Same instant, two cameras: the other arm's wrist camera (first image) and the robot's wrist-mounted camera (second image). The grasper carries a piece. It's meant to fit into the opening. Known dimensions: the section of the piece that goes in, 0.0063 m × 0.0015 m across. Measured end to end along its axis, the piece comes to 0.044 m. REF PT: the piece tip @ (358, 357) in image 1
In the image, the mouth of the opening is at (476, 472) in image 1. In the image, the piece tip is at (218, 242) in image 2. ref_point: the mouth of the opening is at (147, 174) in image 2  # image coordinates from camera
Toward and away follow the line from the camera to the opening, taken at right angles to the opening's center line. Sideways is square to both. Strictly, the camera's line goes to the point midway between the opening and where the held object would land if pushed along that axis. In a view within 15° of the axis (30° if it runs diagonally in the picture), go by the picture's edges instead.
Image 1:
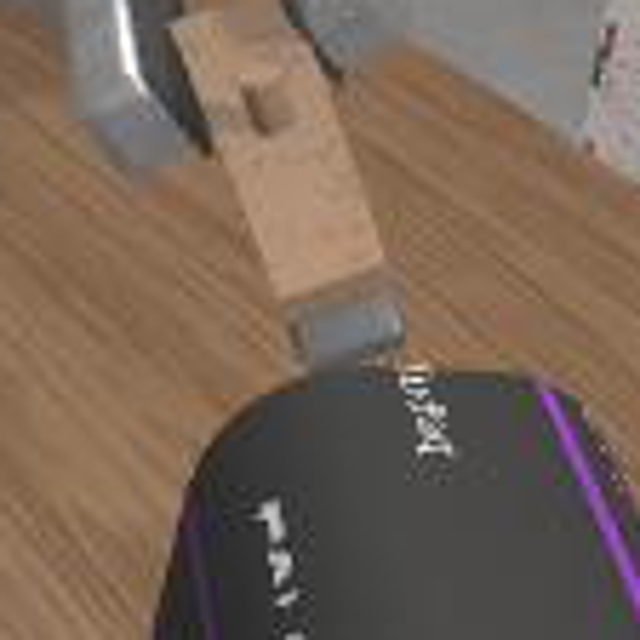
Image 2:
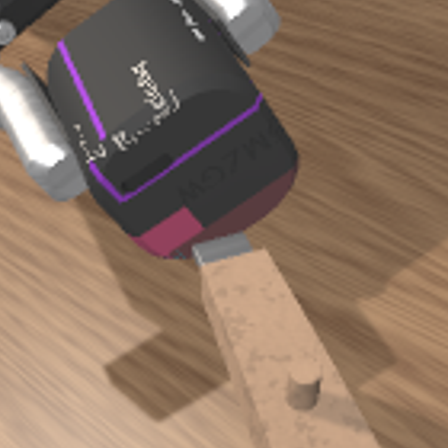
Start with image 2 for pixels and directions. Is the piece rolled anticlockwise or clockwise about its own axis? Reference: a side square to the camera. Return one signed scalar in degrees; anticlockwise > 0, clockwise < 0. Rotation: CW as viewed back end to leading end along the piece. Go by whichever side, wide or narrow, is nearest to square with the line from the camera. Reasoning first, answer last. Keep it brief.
Across its leading end, its midline runs from (191, 250) to (244, 235)
Square to the camera, that would run from (193, 255) to (243, 230)
So it's rolled about 18° clockwise
Answer: -18

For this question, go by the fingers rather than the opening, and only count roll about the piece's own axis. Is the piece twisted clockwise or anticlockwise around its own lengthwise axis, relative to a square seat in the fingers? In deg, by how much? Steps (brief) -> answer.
Across its leading end, its midline runs from (191, 250) to (244, 235)
Square in the fingers, that would run from (192, 245) to (243, 240)
So it's rolled about 12° anticlockwise
Answer: Anticlockwise, 12°

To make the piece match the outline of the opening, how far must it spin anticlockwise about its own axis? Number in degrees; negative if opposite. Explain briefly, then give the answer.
Across its leading end, its midline runs from (191, 250) to (244, 235)
Matched to the opening, that would run from (194, 258) to (241, 227)
So it's rolled about 27° clockwise
Answer: +27
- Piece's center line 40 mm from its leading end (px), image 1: (250, 61)
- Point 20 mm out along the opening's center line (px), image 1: (395, 273)
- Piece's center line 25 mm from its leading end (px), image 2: (301, 421)
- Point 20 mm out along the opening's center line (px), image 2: (202, 293)
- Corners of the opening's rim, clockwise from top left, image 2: (118, 185), (166, 151), (176, 162), (128, 196)
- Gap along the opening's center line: 13.5 mm
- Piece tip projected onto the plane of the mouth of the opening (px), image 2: (179, 167)
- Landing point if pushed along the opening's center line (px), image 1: (407, 499)

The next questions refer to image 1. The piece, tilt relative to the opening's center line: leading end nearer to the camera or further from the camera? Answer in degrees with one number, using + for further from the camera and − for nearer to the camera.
0

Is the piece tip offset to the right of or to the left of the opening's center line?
Left

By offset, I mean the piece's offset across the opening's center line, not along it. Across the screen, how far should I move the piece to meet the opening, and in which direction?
4.1 mm to the right

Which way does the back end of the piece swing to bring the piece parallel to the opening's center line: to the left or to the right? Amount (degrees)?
Left, 1°

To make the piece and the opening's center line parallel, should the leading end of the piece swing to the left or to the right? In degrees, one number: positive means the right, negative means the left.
+1
